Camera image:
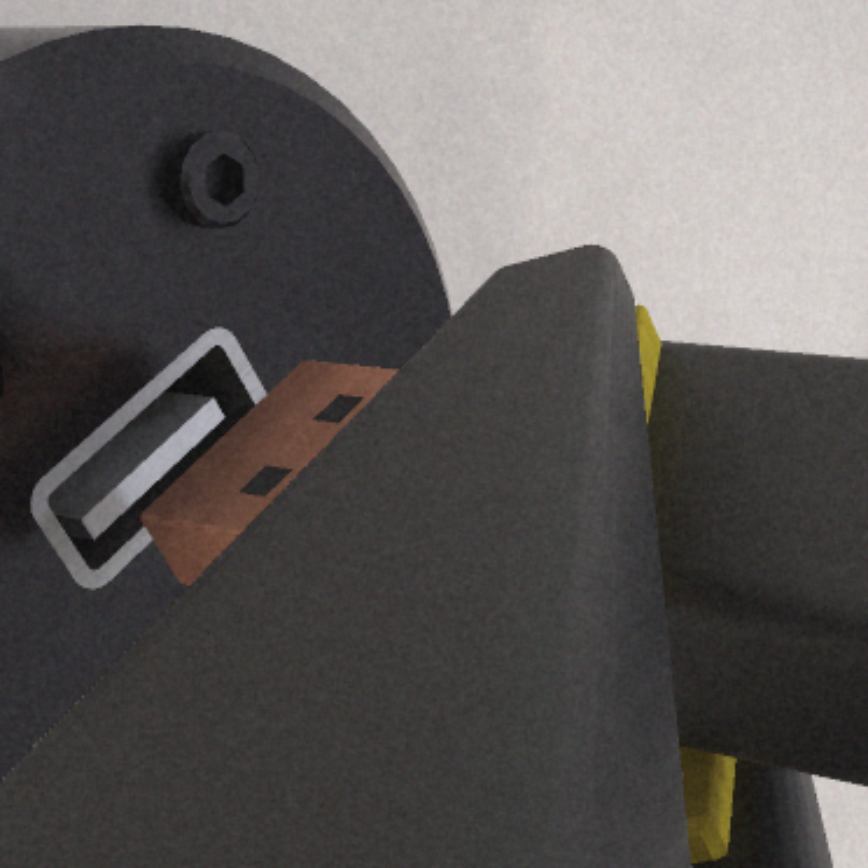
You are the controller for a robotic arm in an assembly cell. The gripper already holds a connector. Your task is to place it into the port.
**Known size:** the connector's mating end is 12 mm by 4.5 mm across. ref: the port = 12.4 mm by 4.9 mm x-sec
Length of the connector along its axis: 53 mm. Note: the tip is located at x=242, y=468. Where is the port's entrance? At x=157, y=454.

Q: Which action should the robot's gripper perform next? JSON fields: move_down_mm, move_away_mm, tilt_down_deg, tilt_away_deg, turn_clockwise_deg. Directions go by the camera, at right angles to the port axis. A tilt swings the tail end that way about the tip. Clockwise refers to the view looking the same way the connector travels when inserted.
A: {"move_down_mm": 0.0, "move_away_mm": 0.0, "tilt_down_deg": 0, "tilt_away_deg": 0, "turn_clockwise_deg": 0}
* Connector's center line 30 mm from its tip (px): x=728, y=542
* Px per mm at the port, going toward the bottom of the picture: 20.1
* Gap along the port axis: 6.4 mm
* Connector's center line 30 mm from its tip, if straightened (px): x=728, y=542
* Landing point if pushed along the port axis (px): x=157, y=455
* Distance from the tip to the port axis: 0.1 mm
